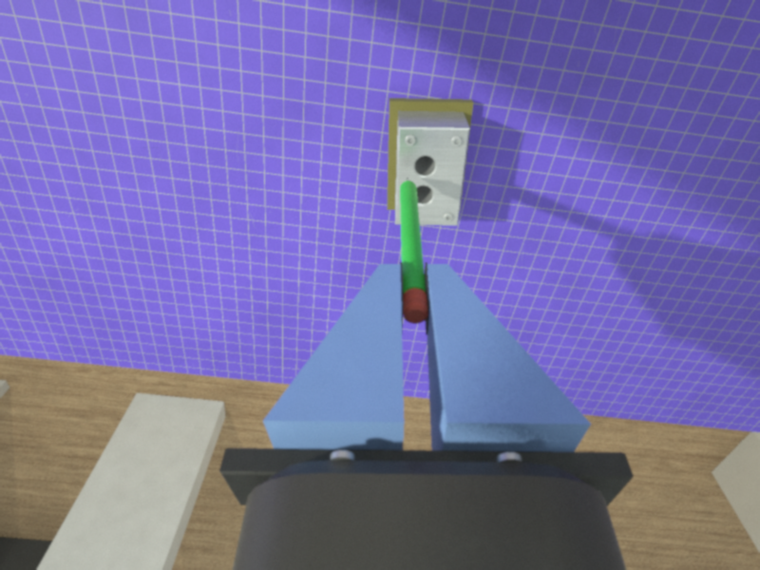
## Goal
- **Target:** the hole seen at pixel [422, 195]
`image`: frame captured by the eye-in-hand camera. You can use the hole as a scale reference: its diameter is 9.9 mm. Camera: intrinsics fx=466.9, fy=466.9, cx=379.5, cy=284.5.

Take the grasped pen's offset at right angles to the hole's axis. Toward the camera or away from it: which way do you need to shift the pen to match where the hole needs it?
Away

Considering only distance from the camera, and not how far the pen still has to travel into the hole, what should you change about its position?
Move it farther from the camera

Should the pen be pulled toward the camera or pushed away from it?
pushed

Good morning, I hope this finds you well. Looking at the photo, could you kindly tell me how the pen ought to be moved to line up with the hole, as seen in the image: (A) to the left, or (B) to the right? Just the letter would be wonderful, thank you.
B

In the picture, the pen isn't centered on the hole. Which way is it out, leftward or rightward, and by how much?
Leftward, 7 mm
